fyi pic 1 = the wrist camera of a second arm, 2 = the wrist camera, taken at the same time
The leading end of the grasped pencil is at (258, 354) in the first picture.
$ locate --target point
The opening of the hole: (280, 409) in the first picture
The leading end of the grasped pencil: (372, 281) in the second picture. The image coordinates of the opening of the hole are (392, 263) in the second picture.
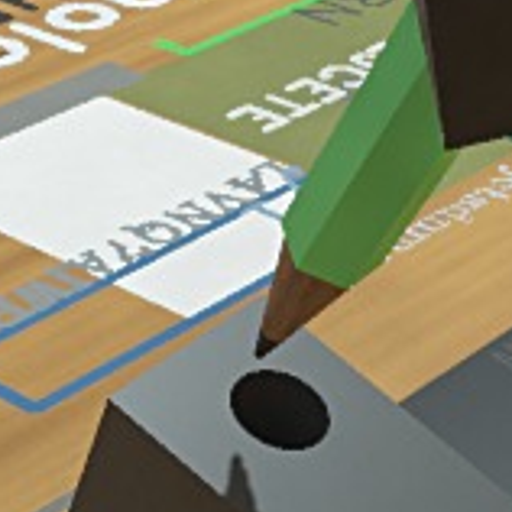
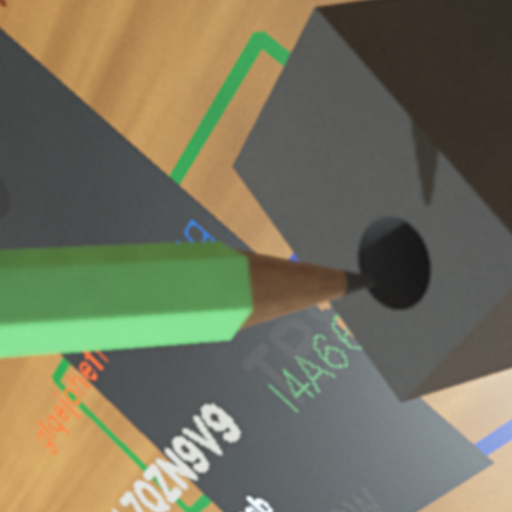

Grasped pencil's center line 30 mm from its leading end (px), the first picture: (373, 176)
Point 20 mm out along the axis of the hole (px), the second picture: (258, 297)
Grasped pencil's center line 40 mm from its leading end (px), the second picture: (54, 300)
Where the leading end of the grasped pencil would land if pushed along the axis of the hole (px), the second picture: (425, 267)
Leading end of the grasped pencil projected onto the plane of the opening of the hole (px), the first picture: (237, 403)
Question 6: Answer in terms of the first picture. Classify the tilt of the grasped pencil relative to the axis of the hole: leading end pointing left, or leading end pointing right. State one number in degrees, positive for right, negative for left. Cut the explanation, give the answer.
-6
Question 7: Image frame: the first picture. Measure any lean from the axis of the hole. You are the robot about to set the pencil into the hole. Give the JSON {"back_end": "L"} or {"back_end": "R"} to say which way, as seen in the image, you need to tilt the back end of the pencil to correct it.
{"back_end": "L"}
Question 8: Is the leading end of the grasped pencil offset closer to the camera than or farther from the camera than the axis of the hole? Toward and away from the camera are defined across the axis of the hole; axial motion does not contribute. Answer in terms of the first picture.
Closer
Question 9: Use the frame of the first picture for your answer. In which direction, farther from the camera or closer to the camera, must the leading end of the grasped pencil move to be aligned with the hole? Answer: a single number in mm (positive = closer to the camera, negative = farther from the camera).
-2
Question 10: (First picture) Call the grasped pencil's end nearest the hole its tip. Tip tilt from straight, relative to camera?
7° away from the camera.
